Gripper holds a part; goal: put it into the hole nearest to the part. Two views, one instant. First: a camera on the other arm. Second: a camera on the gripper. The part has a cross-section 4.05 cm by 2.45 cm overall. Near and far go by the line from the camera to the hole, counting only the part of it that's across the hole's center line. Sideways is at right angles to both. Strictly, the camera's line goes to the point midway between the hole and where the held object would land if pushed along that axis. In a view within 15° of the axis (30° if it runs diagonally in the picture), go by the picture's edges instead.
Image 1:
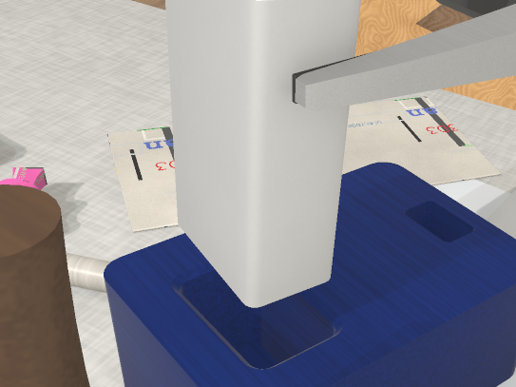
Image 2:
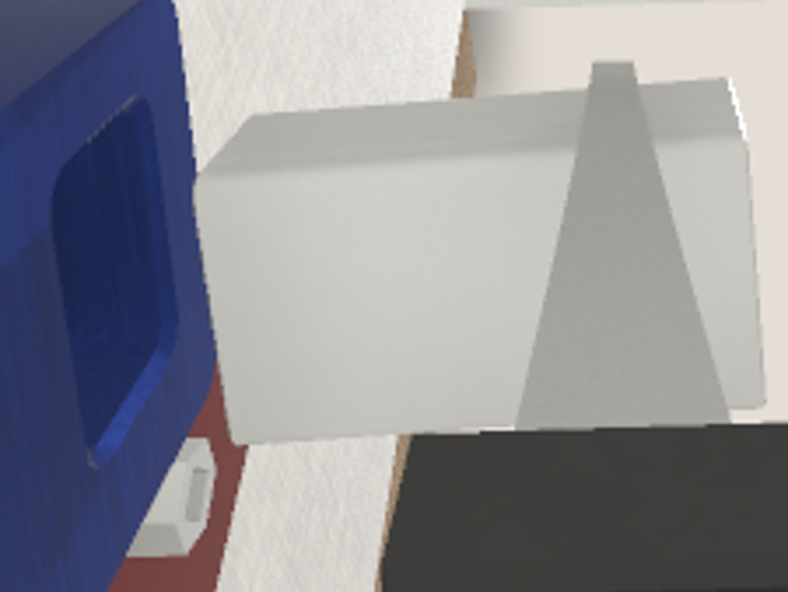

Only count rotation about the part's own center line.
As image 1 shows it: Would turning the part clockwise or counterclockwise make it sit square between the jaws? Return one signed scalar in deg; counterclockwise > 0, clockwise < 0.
4

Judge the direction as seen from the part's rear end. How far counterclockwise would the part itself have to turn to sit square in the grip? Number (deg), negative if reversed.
4

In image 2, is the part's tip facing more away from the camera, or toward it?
away
